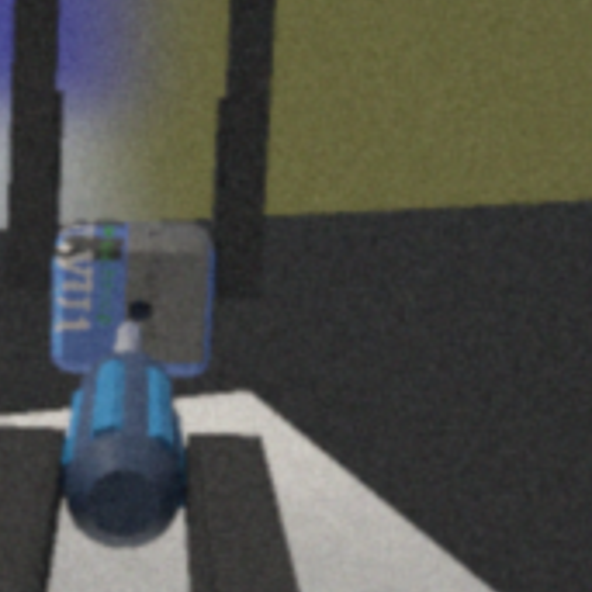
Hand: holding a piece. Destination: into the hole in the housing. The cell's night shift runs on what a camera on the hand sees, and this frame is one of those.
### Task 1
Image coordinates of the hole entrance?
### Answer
(139, 311)

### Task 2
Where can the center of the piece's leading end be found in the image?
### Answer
(129, 332)

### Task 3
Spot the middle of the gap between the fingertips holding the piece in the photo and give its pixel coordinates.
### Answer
(124, 464)

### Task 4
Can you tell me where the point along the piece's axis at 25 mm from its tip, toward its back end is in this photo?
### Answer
(128, 372)

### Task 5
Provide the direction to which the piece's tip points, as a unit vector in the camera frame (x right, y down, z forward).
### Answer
[0.00, -0.15, 0.99]

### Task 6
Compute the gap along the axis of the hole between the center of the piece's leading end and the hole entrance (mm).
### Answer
10.0

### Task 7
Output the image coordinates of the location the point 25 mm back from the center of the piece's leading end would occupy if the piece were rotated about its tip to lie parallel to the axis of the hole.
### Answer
(127, 381)

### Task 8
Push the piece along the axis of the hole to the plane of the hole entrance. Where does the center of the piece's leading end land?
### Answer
(130, 315)

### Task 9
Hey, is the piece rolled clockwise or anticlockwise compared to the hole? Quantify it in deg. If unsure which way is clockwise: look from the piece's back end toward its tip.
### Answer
Unclear from this view: somewhere between 3° clockwise and 35° anticlockwise. A closer look or another angle would help.

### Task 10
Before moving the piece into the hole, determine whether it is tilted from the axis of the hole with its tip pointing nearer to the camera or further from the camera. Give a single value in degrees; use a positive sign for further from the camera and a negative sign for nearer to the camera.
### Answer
3

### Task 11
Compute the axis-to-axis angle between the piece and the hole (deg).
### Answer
3
